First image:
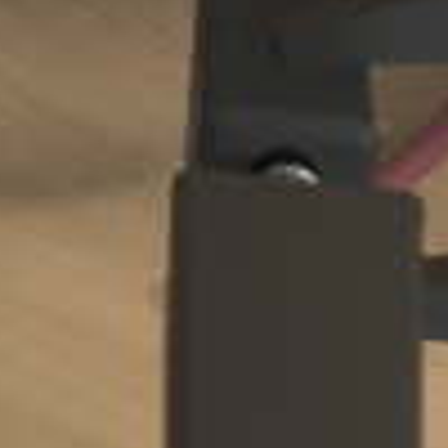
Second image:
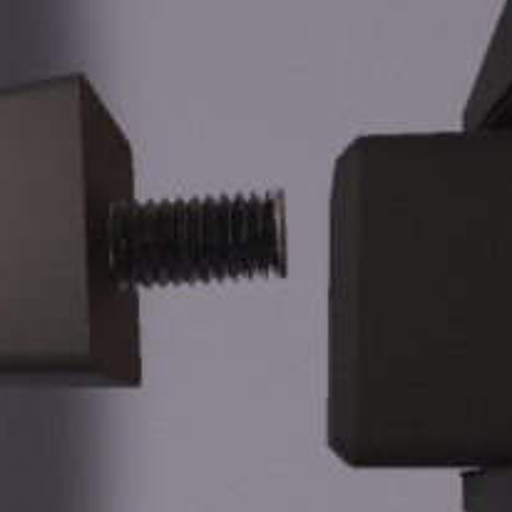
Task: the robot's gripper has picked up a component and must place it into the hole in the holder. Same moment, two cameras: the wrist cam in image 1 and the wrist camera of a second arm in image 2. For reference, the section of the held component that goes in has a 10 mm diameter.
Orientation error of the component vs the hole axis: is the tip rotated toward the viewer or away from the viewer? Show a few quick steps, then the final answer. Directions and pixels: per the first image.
If it were straight, the component would be seen about 31° from end-on
It's seen about 33° from end-on
Its tail end leans 33 - 31 = 2° away from the viewer, so its tip points toward the viewer
Final answer: Toward
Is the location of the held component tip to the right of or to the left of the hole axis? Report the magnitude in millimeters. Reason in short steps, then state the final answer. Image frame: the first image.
Tip at (286, 198), hole at (281, 189)
Gap along the axis ≈ 4.9 mm
Pushed straight in, it lands at (285, 177)
Its miss has a component of 5.0 px to the right
Scale that way ≈ 7.49 px/mm
Offset = 5.0 / 7.49 = 0.7 mm
Final answer: Right, 0.7 mm
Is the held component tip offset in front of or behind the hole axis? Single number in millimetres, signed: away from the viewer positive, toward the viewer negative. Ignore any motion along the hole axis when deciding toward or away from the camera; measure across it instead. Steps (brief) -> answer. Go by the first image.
The first image: tip at (286, 198), hole at (281, 189)
The second image: tip at (285, 233), hole at (331, 249)
Let g be the gap along the axis, d the offset away from the first image's camera, and s the offset to the right in the first image
s ≈ 0.7 mm
In the first image it looks 1.2 mm out along the axis: 0.51 g + 0.86 d = 1.2
In the second image it looks 4.9 mm out along the axis: 1.0 g - 0.01 d - 0.03 s = 4.9
Solving: g = 4.9 mm, d = -1.5 mm
Final answer: -1.5
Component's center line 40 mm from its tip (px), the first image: (286, 405)
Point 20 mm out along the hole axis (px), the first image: (287, 277)
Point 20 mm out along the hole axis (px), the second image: (146, 253)
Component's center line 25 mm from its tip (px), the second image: (59, 251)
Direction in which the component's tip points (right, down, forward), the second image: [0.98, -0.03, -0.18]
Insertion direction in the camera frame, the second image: [0.99, 0.01, -0.14]
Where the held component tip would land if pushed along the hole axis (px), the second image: (331, 232)
